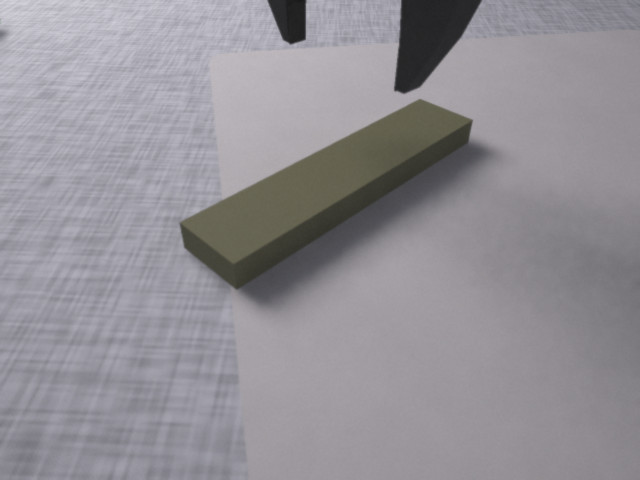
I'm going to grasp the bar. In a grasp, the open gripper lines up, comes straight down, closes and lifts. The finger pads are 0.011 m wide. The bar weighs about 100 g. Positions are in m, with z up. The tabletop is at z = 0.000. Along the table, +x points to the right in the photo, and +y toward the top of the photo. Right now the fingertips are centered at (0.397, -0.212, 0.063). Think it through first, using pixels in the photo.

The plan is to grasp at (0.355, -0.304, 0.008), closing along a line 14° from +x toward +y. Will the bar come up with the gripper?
Open fingertips: (165, 280) and (333, 253)
Their height above the table: 0.008 m
Way in: clear.
The fingers overlap it by 0.008 m from their tips.
They meet a corner or a slope.
That's too steep for friction to hold.
Answer: No.
